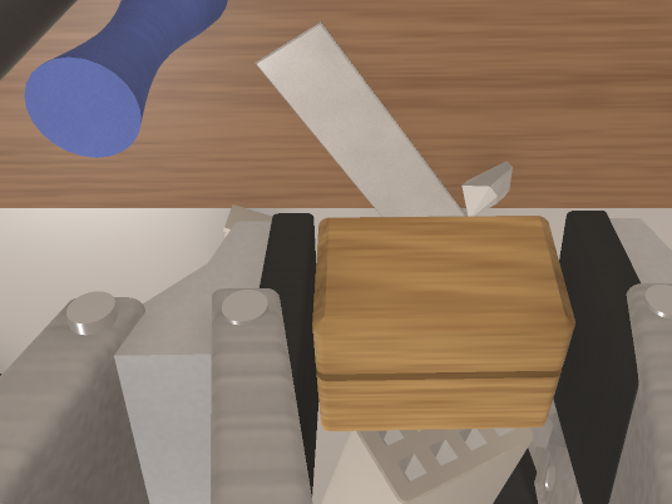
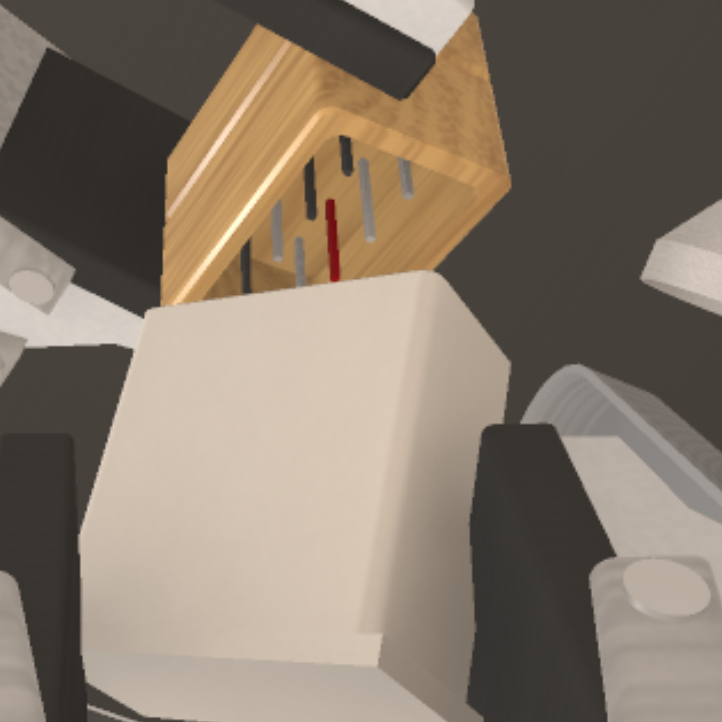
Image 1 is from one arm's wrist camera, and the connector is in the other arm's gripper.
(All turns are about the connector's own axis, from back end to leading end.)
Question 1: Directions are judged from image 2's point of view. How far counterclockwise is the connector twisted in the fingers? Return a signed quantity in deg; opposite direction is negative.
35
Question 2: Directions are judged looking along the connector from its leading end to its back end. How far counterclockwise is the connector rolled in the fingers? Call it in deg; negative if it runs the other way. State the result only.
-35
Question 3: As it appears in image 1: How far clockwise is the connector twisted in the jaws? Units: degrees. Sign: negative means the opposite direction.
35
